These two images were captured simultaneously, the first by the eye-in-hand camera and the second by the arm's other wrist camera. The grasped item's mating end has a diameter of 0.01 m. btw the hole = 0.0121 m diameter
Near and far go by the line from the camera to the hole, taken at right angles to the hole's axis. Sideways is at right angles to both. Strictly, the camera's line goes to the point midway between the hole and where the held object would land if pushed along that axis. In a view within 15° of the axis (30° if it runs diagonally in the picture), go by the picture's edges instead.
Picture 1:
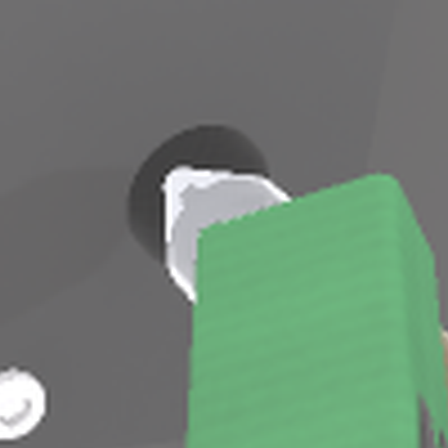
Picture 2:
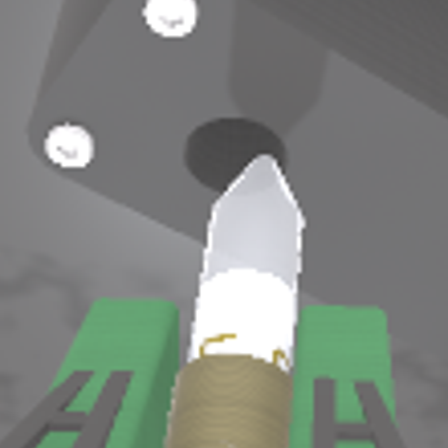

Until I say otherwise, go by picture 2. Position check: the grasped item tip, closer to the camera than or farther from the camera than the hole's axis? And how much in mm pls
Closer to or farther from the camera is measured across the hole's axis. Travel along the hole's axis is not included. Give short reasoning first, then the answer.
Picture 2: tip at x=264, y=163, hole at x=235, y=157
Picture 1: tip at x=179, y=183, hole at x=199, y=196
Let g be the gap along the axis, d the offset away from picture 2's camera, and s the offset to the right in picture 2
s ≈ 3.3 mm
In picture 2 it looks 0.3 mm out along the axis: 0.68 g + 0.73 d - 0.01 s = 0.3
In picture 1 it looks -0.4 mm across the axis (right is positive): 0.96 d + 0.29 s = -0.4
Solving: g = 2.0 mm, d = -1.4 mm
So: 1.4 mm closer
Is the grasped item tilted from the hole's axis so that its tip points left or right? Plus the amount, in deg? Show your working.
Tip at x=264, y=163
30 mm back along its center line: x=238, y=375
If it were straight, that would be at x=246, y=373
The difference has a component of 8.4 px left
At about 10.23 px/mm, that's 8.4 / 10.23 = 0.8 mm
Its rear end leans asin(0.8 / 30) = 2° that way, so its tip points right
So: 2 degrees right
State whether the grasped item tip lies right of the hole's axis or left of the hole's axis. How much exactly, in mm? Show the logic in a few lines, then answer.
Tip at x=264, y=163, hole at x=235, y=157
Gap along the axis ≈ 2.0 mm
Pushed straight in, it lands at x=265, y=151
Its miss has a component of 29.0 px right
Scale that way ≈ 8.69 px/mm
Offset = 29.0 / 8.69 = 3.3 mm
So: 3.3 mm right
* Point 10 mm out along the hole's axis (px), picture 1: x=252, y=254
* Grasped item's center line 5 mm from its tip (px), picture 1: x=206, y=212
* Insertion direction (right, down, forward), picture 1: [-0.43, -0.30, 0.85]
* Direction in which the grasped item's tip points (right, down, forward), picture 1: [-0.45, -0.31, 0.83]
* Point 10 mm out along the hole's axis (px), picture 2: x=229, y=219
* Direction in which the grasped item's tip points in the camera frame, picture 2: [0.05, -0.76, 0.65]
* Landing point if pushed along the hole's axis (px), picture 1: x=169, y=172
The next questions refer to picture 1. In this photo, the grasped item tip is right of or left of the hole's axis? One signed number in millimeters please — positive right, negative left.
-0.4
